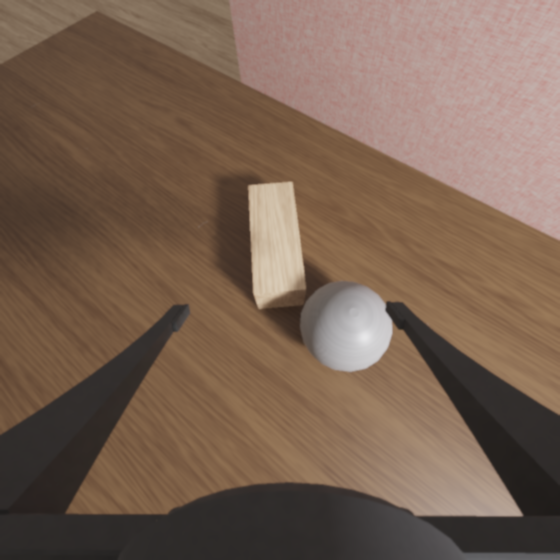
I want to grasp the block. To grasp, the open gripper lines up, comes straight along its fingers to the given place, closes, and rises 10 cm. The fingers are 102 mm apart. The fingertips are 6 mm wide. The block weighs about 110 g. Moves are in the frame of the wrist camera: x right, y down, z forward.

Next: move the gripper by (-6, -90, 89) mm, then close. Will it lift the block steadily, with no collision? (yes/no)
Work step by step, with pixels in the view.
Open fingertips: (217, 191) and (337, 188)
Their height above the table: 62 mm
Way in: clear.
Between the pads: nothing. They close 27 mm to the side of it.
Answer: no
